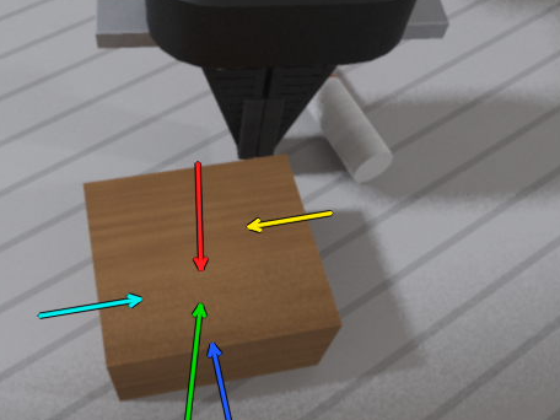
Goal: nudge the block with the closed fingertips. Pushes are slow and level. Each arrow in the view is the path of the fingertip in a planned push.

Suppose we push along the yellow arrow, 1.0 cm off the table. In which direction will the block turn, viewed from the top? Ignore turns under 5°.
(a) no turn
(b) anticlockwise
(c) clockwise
b
